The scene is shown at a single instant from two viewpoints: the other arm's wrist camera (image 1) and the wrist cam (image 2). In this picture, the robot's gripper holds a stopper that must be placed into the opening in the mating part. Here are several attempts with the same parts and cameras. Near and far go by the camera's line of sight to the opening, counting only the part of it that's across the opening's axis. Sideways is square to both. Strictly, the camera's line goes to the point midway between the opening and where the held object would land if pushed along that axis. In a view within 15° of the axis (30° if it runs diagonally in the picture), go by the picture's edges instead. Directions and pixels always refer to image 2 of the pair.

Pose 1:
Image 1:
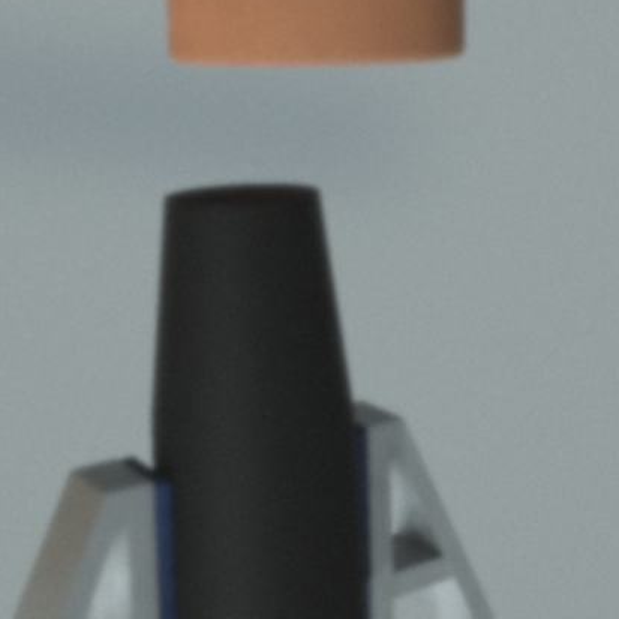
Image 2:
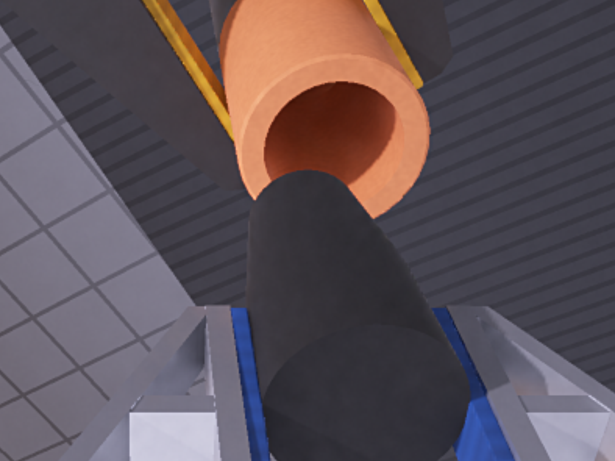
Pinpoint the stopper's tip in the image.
(303, 220)

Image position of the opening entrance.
(333, 148)

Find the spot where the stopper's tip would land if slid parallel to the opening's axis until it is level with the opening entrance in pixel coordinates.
(291, 178)

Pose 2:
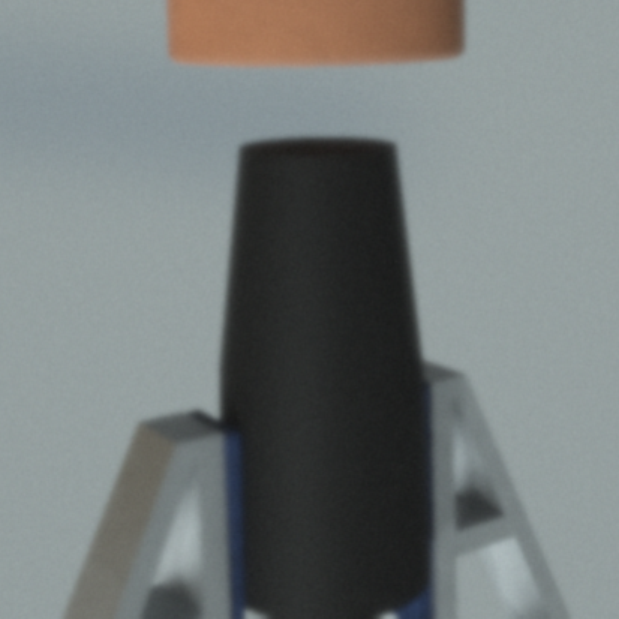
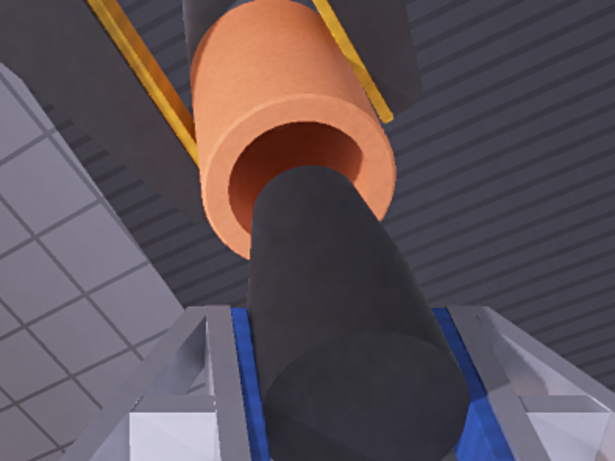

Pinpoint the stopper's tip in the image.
(306, 215)

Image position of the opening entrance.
(298, 187)

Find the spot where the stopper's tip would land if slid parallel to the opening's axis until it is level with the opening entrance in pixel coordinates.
(298, 187)
